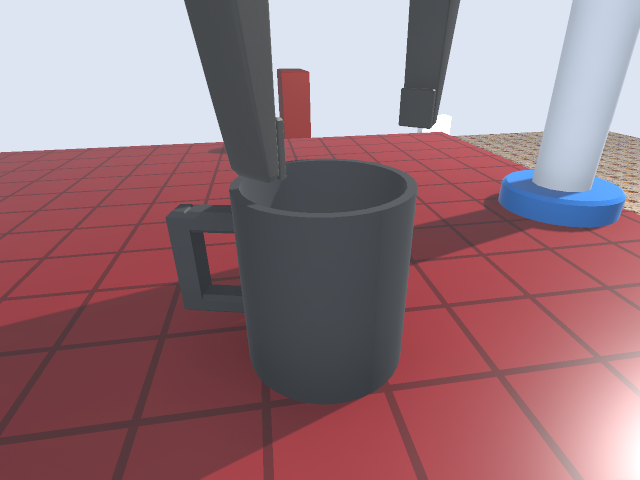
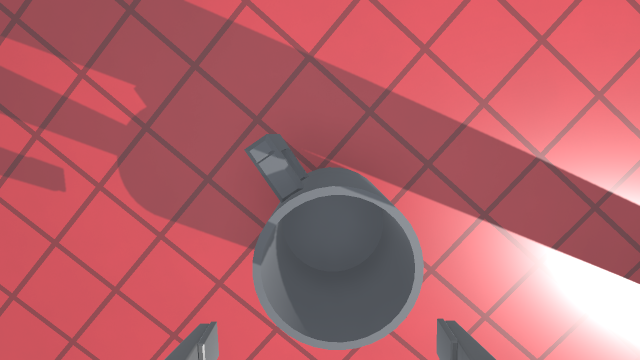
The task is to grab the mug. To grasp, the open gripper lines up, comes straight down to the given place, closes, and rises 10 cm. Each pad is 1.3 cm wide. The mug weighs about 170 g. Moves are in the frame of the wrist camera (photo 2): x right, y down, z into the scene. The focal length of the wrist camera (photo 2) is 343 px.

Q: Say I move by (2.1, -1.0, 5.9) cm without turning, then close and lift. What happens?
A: A finger hits the mug on the way in.

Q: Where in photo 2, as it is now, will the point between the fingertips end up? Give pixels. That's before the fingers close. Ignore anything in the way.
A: (363, 268)

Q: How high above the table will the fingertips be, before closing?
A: 3.5 cm
